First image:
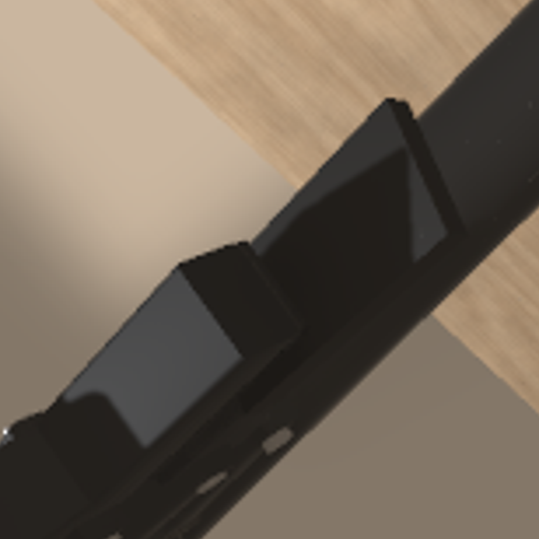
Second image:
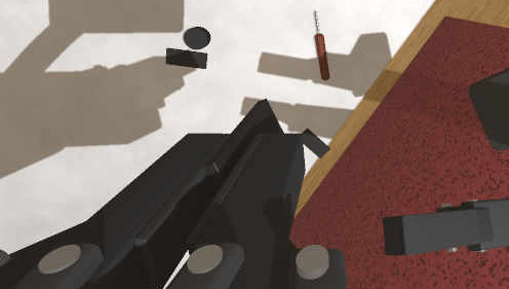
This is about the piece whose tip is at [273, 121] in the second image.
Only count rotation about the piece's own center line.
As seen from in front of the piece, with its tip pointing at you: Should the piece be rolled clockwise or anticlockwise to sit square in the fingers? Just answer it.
Anticlockwise
